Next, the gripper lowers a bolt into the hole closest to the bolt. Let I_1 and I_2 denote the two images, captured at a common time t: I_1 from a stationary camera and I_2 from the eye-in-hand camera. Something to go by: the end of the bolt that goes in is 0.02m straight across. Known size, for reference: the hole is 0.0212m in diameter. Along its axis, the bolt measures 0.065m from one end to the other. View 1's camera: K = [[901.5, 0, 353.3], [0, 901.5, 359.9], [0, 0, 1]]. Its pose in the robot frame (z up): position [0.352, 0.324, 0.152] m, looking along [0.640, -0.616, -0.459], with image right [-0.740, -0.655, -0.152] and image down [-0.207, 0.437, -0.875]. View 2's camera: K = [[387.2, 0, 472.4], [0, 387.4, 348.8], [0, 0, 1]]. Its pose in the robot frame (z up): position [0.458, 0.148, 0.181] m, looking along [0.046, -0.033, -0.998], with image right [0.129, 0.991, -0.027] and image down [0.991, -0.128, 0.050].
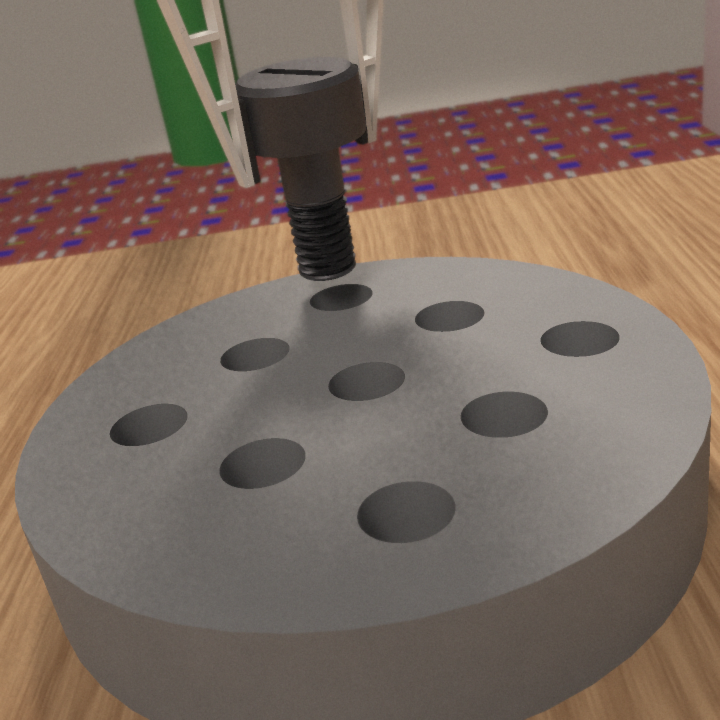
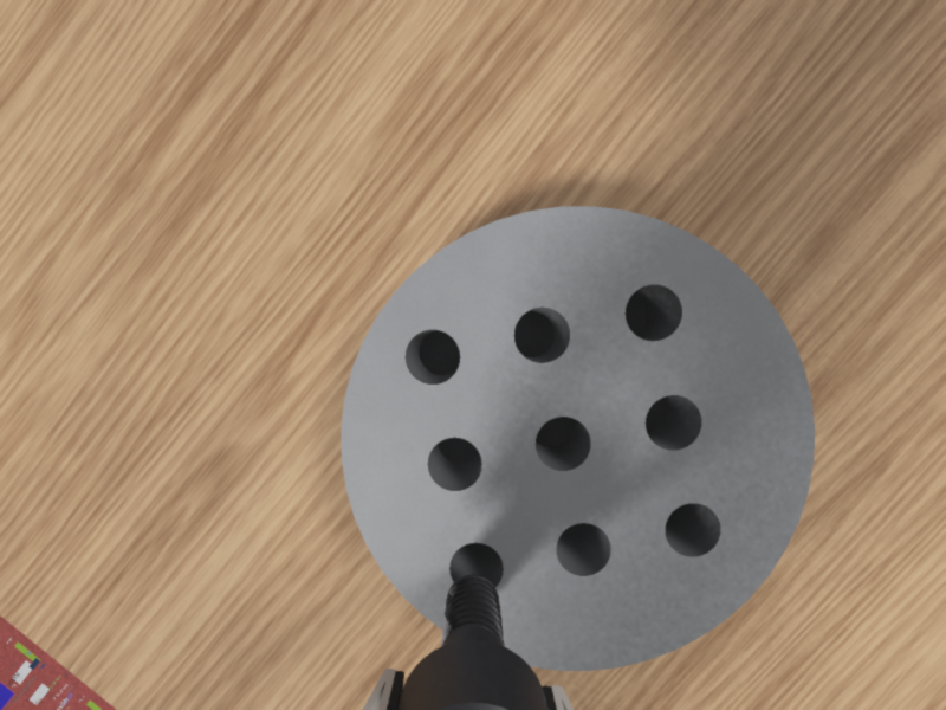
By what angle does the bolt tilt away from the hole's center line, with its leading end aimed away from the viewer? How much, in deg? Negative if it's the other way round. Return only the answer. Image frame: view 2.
3
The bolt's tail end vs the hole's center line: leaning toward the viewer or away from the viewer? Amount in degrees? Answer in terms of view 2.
3° toward
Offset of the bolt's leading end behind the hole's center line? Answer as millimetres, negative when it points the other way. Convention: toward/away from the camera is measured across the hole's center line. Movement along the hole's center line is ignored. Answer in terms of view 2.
6.4
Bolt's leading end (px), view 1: (327, 268)
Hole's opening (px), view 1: (341, 297)
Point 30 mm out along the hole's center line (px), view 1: (326, 210)
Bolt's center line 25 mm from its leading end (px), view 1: (315, 197)
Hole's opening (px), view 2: (476, 569)
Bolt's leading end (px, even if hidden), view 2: (472, 599)
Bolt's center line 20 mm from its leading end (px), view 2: (472, 640)
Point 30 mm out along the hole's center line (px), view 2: (474, 627)
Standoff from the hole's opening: 8.4 mm
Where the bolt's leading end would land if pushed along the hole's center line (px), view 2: (473, 584)
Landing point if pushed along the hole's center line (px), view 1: (331, 291)
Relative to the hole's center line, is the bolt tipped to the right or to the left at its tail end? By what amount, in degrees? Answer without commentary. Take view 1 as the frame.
0°
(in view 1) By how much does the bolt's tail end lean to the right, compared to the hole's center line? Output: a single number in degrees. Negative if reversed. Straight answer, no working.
0
